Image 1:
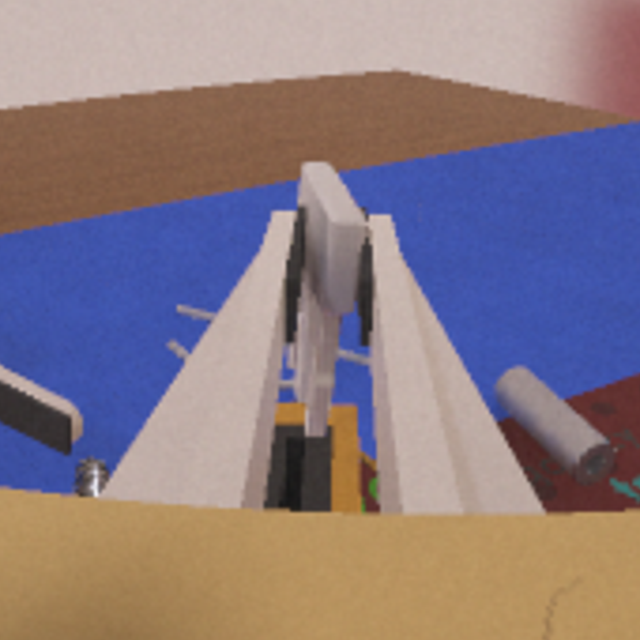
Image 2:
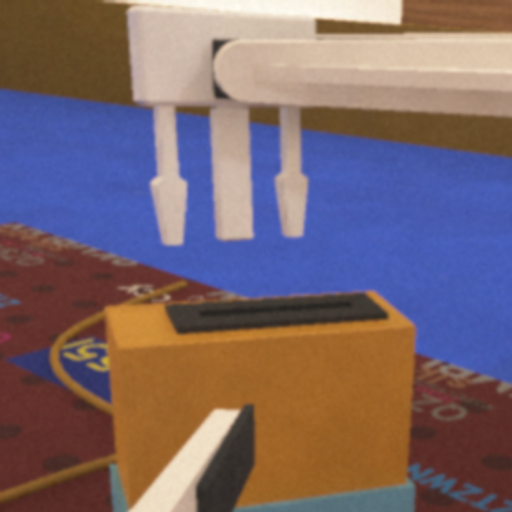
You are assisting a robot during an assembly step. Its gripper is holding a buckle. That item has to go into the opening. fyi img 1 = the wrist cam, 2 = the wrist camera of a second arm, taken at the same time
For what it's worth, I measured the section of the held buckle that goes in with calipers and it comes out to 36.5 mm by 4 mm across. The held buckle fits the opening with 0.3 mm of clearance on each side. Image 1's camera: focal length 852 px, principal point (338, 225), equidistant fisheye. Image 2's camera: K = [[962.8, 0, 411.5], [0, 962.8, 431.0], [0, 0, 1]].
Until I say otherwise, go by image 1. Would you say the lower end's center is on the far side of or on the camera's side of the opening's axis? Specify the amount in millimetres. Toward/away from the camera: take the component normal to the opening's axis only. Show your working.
Image 1: lower end at (304, 396), opening at (291, 482)
Image 2: lower end at (234, 239), opening at (277, 308)
Let g be the gap along the axis, d the offset away from image 1's camera, and s the offset to the right in image 1
s ≈ 2.4 mm
In image 1 it looks 18.9 mm out along the axis: 0.82 g + 0.58 d = 18.9
In image 2 it looks -9.7 mm across the axis (right is positive): -0.96 d - 0.29 s = -9.7
Solving: g = 16.4 mm, d = 9.4 mm
Answer: 9.4 mm to the far side

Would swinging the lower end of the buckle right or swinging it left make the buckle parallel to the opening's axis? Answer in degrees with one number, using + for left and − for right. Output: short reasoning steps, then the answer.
Lower end at (304, 396)
30 mm back along its center line: (321, 269)
If it were straight, that would be at (307, 268)
The difference has a component of 13.8 px right
At about 4.88 px/mm, that's 13.8 / 4.88 = 2.8 mm
Its rear end leans asin(2.8 / 30) = 5° that way, so its lower end points left
Answer: -5

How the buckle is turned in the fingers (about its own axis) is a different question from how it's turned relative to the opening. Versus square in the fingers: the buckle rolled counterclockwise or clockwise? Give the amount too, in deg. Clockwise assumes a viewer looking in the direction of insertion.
10° counterclockwise

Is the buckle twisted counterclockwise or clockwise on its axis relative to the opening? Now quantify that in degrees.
10° counterclockwise
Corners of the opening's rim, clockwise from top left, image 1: (286, 437), (305, 438), (298, 534), (276, 533)
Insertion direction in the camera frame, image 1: [-0.04, 0.95, 0.31]
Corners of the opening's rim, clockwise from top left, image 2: (197, 310), (348, 301), (354, 306), (200, 316)
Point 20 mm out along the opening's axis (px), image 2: (277, 224)
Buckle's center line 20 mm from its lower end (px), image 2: (230, 148)
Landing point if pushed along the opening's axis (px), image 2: (236, 308)
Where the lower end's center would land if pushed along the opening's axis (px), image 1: (303, 458)
